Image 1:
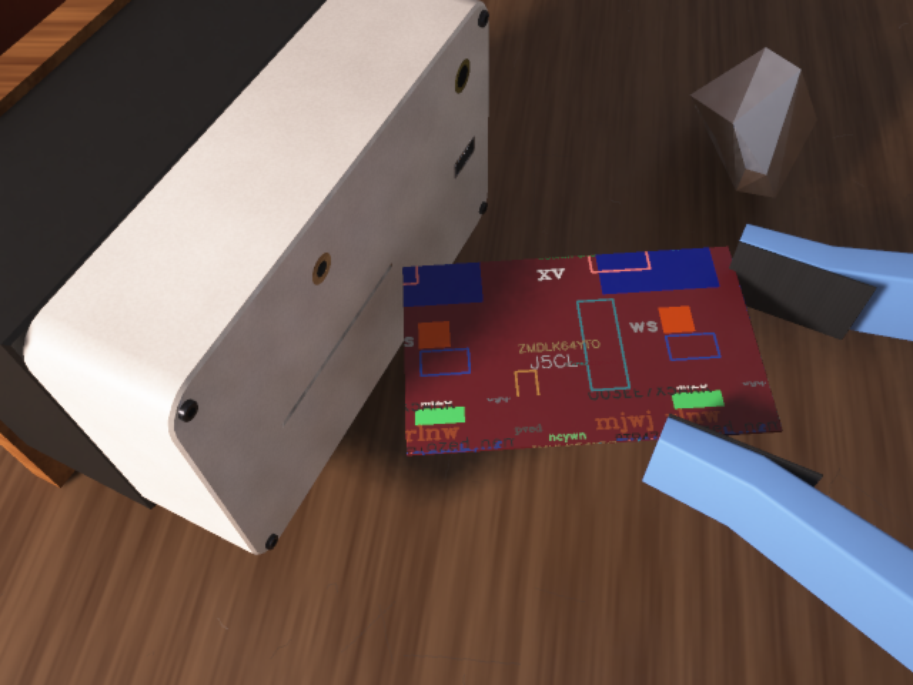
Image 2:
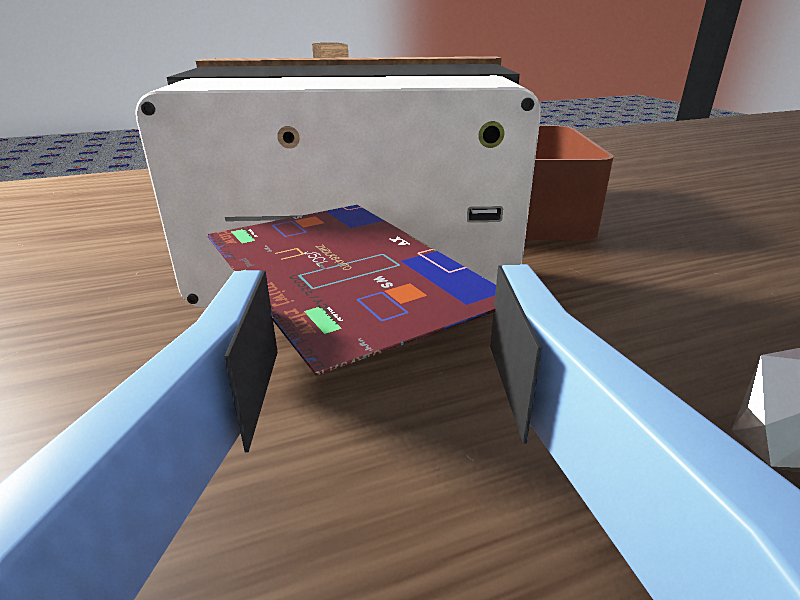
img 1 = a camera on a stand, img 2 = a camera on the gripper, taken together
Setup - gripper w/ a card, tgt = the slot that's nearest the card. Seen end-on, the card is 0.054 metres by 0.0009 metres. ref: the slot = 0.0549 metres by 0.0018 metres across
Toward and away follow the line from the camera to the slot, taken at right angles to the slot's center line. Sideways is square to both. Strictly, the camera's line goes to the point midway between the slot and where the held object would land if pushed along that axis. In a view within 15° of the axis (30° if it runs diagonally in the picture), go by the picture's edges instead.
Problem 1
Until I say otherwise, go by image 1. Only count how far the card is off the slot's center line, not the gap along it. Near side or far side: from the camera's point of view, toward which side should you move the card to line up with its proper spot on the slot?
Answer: Far side

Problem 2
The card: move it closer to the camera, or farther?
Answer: Farther

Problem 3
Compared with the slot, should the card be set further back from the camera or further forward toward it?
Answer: Further back

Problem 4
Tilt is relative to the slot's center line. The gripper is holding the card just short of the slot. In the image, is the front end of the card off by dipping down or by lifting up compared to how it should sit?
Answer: down

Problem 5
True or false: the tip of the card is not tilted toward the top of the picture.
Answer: True

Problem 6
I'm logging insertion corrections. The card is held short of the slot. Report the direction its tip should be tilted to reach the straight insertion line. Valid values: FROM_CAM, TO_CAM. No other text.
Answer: FROM_CAM

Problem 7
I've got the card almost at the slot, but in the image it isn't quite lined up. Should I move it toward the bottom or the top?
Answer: bottom

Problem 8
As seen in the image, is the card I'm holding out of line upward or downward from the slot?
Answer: upward

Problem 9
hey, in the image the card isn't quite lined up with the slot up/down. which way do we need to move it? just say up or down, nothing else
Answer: down
